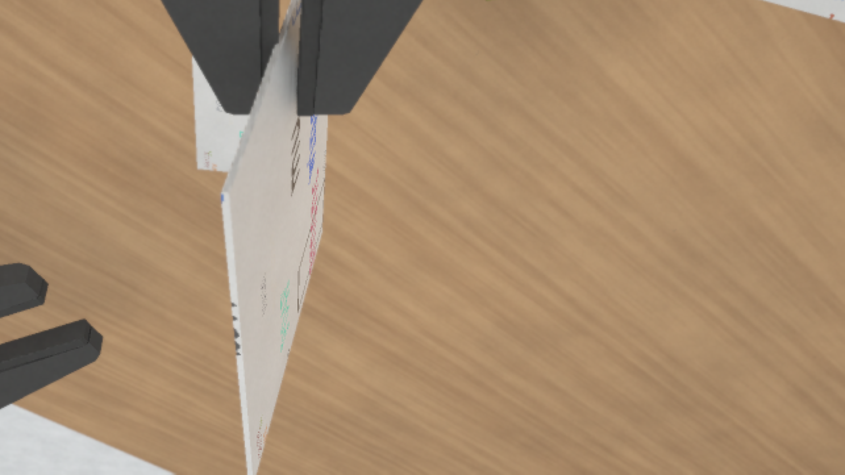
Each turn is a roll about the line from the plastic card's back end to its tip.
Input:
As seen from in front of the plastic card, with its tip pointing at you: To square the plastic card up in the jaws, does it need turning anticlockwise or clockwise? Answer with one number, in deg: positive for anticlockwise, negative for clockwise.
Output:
-14

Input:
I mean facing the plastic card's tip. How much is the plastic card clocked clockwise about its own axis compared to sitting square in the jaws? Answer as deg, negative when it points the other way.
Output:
-14

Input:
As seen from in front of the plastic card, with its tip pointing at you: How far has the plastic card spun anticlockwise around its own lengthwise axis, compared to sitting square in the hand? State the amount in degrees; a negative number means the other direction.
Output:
14

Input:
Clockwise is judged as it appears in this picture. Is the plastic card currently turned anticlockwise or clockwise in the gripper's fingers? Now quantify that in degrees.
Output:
14° clockwise
